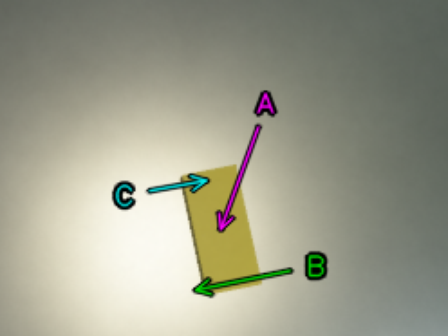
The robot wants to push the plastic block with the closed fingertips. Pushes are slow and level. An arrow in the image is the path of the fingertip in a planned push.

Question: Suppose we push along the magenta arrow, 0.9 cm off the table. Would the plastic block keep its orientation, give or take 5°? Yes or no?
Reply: No
